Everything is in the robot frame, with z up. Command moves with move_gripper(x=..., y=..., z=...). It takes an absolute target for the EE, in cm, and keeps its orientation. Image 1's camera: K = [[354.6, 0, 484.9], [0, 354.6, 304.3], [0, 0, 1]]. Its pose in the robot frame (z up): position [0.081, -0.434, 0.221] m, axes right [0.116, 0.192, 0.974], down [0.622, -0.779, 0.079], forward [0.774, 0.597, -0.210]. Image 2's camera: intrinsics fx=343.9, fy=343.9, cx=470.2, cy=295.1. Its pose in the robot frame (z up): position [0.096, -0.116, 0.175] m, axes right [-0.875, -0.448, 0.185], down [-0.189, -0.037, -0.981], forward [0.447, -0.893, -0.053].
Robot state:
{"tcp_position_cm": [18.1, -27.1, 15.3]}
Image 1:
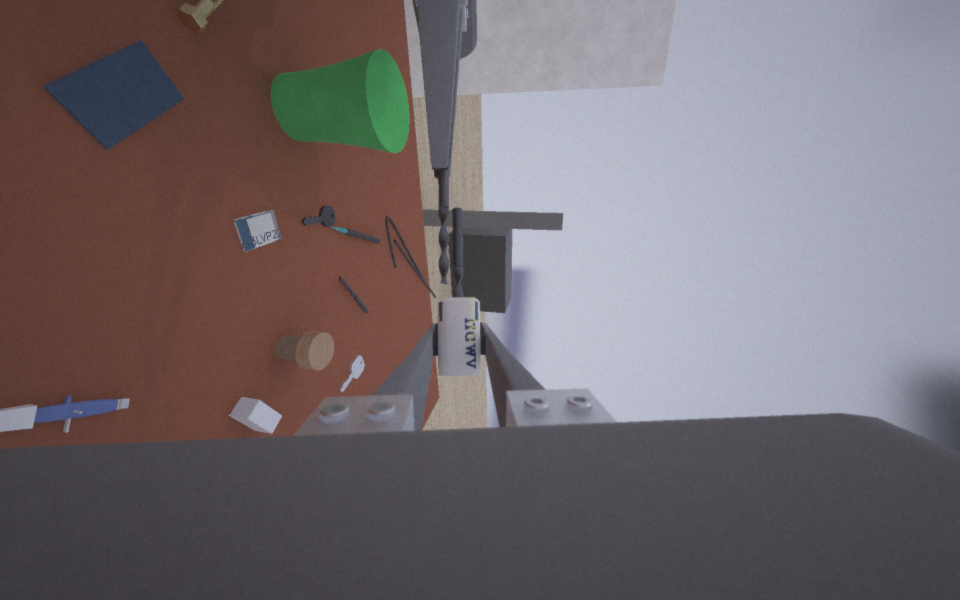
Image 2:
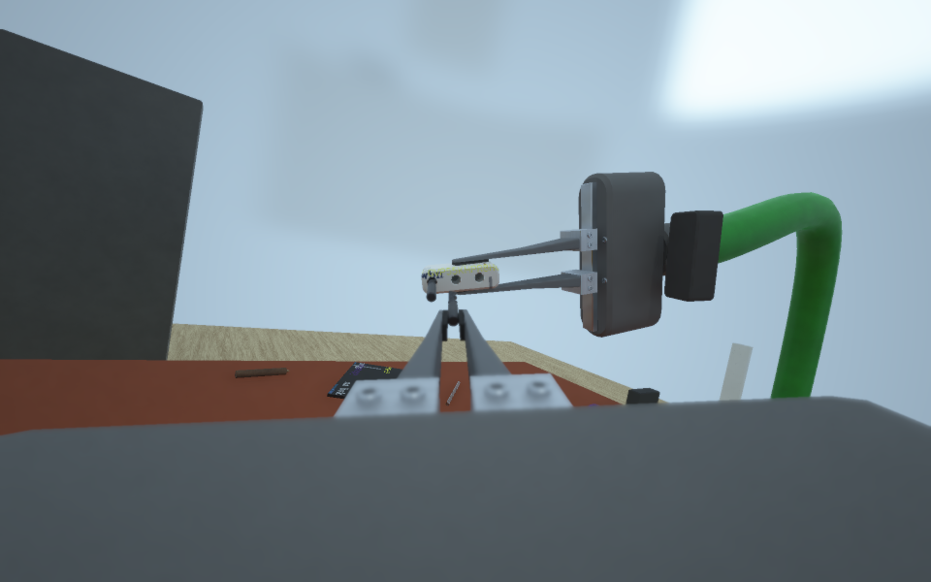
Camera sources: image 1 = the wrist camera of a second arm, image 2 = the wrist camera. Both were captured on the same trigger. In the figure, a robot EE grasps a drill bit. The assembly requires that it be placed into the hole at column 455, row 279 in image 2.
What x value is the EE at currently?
18.1 cm
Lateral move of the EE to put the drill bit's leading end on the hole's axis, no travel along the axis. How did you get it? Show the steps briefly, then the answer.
Now at [18.1, -27.1, 15.3]
Move by [-0.2, 0.0, 0.8]
x: 18.1 - 0.2 = 17.9
y: -27.1 + 0.0 = -27.1
z: 15.3 + 0.8 = 16.1
Answer: move_gripper(x=17.9, y=-27.1, z=16.1)
